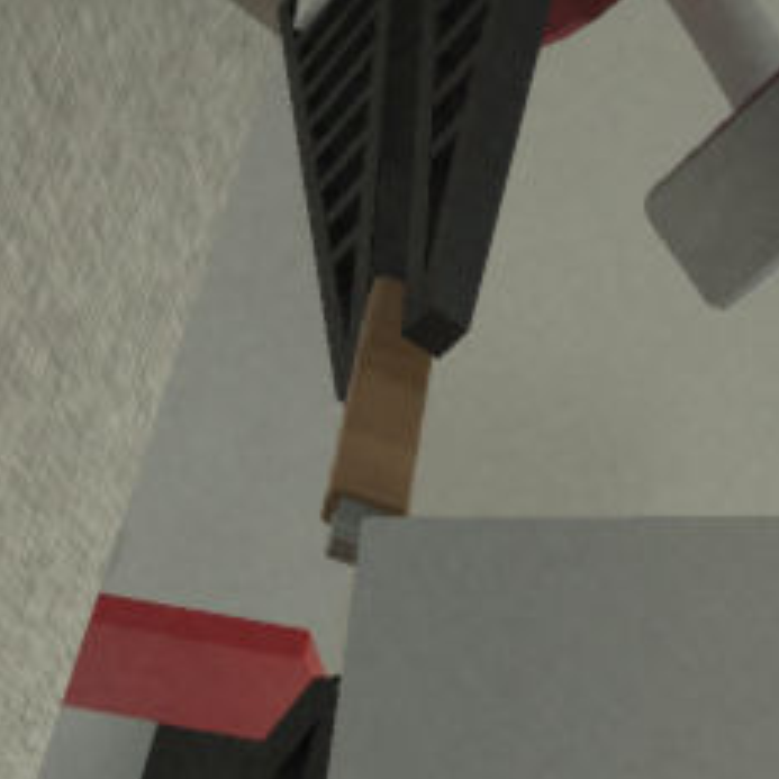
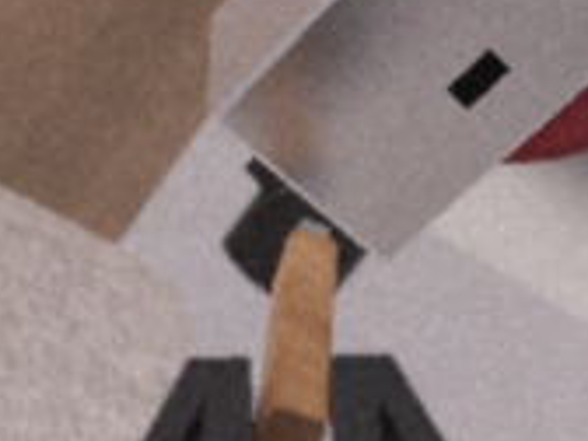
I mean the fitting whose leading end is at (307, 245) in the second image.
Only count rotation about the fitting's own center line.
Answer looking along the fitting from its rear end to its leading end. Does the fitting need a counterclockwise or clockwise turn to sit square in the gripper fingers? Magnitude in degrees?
18 deg counterclockwise
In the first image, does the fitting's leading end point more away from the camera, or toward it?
toward
